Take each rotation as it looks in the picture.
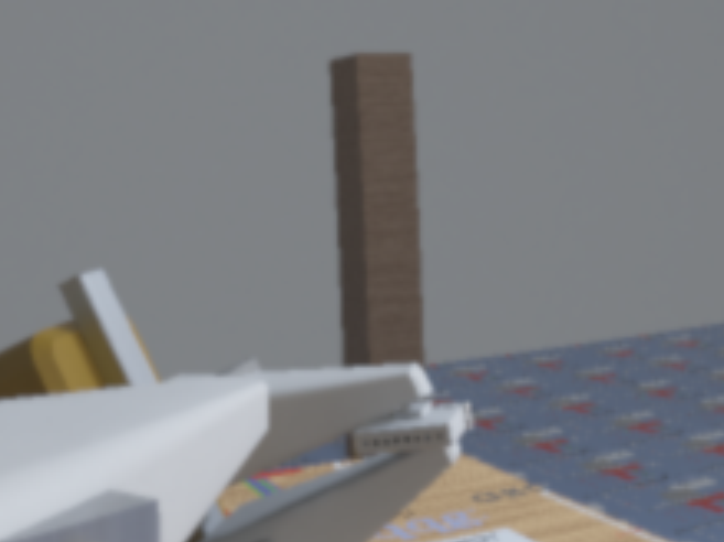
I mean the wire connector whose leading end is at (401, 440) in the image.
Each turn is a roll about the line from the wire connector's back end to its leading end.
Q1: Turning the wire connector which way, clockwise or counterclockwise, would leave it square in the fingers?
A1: counterclockwise

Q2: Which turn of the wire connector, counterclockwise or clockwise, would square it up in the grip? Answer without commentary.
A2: counterclockwise
